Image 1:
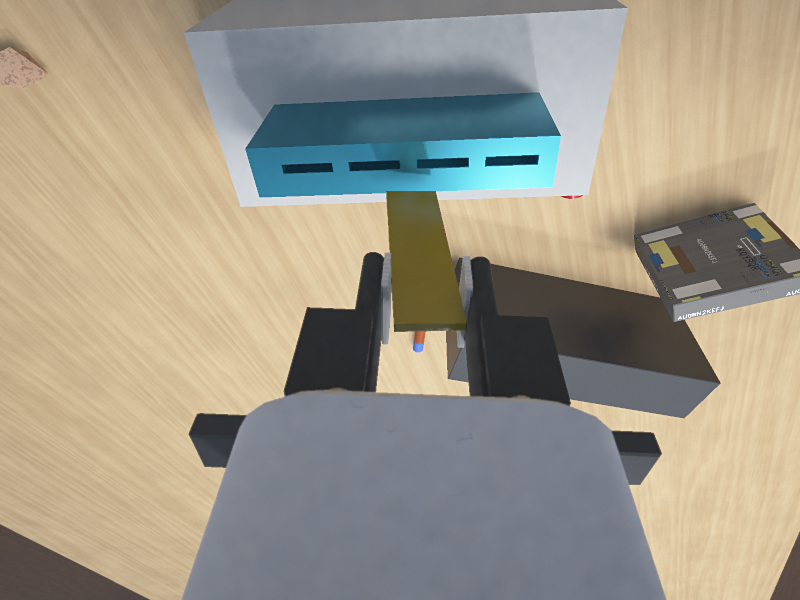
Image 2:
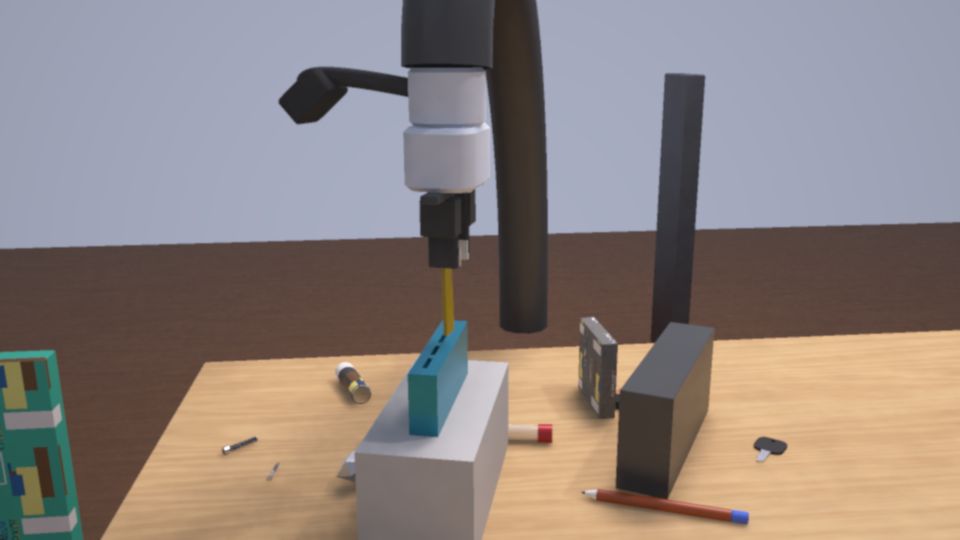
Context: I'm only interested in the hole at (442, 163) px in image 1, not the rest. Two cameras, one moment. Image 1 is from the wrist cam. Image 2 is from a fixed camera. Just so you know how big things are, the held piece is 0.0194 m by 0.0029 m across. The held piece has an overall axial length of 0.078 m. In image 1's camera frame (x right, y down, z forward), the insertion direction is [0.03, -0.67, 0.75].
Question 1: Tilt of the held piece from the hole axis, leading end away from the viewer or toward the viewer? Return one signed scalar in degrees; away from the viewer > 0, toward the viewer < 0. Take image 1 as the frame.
+3

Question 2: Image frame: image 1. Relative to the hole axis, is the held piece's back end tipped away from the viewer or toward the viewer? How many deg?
3° toward

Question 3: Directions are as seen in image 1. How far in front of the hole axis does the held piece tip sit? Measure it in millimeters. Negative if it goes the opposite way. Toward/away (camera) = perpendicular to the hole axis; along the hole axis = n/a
-8.5

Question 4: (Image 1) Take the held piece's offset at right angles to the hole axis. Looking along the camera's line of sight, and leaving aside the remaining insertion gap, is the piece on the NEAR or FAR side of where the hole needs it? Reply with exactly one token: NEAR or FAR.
FAR

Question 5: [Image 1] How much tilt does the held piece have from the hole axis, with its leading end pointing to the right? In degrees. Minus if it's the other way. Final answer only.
-5

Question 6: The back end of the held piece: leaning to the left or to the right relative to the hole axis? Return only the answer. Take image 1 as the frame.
Right

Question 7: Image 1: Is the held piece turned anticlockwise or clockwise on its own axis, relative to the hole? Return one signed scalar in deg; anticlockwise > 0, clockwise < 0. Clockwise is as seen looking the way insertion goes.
-5

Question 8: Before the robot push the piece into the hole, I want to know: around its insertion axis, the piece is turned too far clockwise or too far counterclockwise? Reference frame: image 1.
Too far clockwise
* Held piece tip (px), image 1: x=410, y=194
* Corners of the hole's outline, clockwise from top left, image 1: x=416, y=159, x=468, y=157, x=468, y=166, x=417, y=168
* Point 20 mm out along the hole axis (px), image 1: x=443, y=188
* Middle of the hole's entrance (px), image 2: x=442, y=338
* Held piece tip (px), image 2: x=449, y=333
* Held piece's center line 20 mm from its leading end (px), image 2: x=448, y=308
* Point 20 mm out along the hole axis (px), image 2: x=442, y=314
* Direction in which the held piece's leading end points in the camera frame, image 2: [0.03, 0.99, 0.16]
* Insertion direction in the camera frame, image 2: [0.00, 0.97, 0.26]
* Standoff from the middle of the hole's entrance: 9.1 mm
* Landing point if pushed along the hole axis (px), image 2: x=449, y=344
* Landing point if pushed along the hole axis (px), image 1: x=411, y=183
